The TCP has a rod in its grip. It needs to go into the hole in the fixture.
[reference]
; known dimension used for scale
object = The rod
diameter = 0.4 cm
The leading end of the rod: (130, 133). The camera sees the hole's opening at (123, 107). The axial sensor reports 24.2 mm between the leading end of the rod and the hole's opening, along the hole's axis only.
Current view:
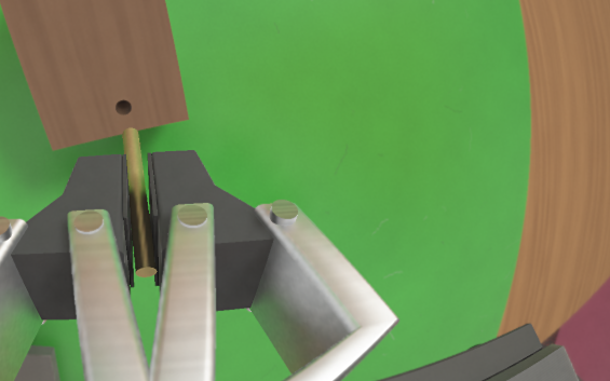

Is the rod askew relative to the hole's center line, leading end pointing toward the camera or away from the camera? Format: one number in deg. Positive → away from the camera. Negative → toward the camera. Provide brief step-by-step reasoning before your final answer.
If it were straight, the rod would be seen about 25° from end-on
It's seen about 41° from end-on
Its back end leans 41 - 25 = 16° away from the camera, so its leading end points toward the camera
Final answer: -16

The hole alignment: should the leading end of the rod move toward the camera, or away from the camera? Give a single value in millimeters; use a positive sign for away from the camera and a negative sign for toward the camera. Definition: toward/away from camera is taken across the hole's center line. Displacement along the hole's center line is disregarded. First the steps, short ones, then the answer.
Leading end at (130, 133), hole at (123, 107)
Gap along the axis ≈ 24.2 mm
Pushed straight in, it lands at (129, 101)
Its miss has a component of 5.9 px toward the camera
Scale that way ≈ 2.97 px/mm
Offset = 5.9 / 2.97 = 2.0 mm
Final answer: 2.0

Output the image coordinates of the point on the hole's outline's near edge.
(123, 100)

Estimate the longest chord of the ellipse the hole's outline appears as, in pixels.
16 px

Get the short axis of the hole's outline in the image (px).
15 px

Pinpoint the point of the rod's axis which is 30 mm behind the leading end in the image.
(141, 232)

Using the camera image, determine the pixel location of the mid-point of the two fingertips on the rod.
(139, 191)

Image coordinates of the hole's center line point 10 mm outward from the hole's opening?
(123, 119)

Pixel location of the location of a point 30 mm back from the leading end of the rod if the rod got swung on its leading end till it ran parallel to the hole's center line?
(133, 202)
